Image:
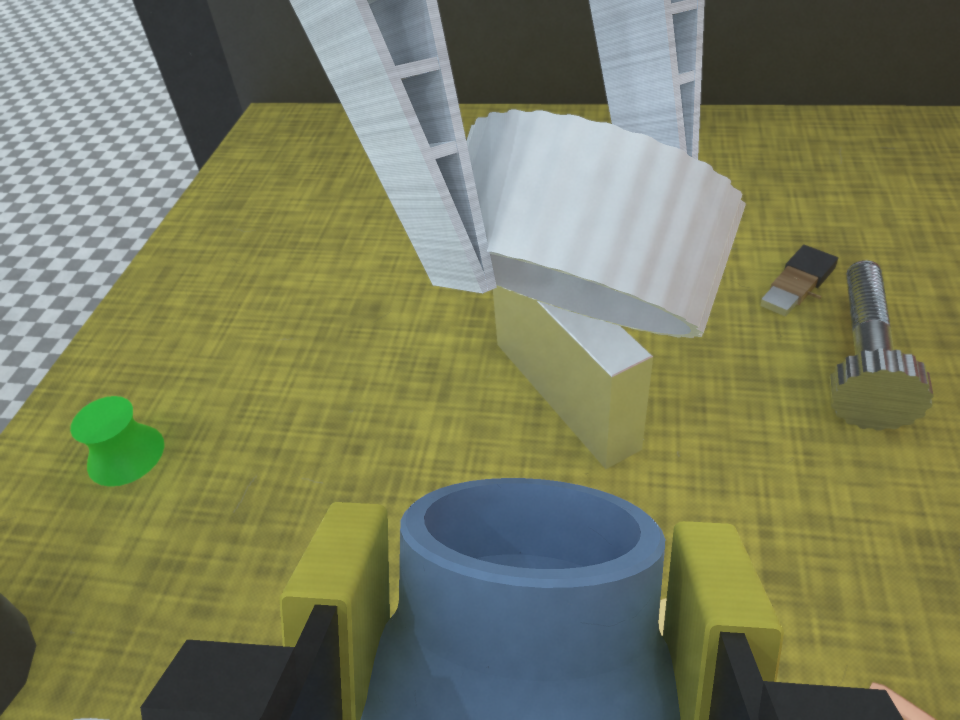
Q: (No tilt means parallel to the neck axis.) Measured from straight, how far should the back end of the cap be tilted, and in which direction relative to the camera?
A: 13°, toward the camera
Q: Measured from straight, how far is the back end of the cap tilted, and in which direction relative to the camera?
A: 13°, away from the camera
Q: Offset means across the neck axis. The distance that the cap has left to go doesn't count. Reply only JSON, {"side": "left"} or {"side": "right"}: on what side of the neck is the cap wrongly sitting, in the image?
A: {"side": "right"}
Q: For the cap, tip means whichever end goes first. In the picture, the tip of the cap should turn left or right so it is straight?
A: right
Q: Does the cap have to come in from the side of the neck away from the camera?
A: Yes
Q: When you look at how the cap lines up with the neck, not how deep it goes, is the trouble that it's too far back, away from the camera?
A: Yes
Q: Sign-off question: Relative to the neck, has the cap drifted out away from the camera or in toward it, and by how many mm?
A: Out away from the camera, 14.8 mm
